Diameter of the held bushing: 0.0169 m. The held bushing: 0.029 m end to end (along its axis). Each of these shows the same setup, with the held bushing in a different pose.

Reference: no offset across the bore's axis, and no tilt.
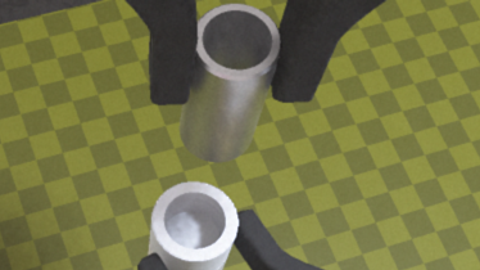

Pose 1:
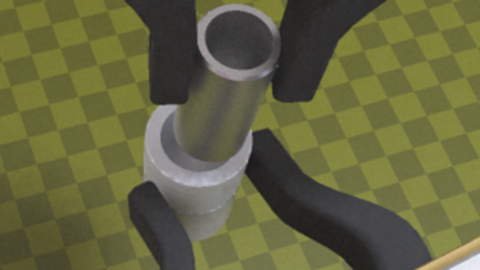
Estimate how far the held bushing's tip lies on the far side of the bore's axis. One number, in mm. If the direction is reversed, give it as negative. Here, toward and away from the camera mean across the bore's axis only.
-2.0

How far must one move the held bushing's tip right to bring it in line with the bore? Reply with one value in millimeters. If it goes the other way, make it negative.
-2.1

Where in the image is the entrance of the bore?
(198, 137)

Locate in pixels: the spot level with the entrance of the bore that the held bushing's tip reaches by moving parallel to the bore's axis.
(206, 146)

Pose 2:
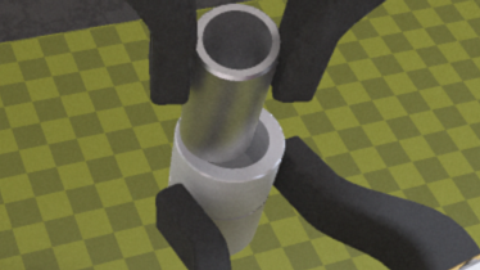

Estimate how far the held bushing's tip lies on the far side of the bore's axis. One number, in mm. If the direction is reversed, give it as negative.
-1.3

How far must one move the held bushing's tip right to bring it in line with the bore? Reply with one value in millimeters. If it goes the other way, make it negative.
3.5

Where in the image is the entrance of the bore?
(230, 137)

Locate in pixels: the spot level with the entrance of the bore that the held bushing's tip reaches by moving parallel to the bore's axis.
(214, 138)

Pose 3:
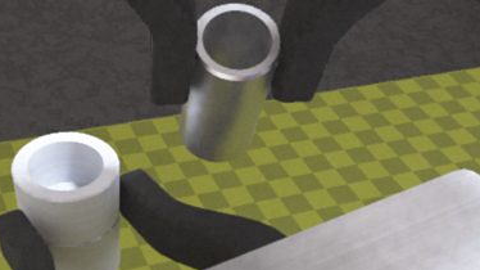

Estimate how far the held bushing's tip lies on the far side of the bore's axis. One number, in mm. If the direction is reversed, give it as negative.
0.7

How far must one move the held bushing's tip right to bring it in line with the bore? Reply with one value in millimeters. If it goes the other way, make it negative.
-35.0

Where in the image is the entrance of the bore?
(65, 164)

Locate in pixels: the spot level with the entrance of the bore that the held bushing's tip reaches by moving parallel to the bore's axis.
(211, 164)
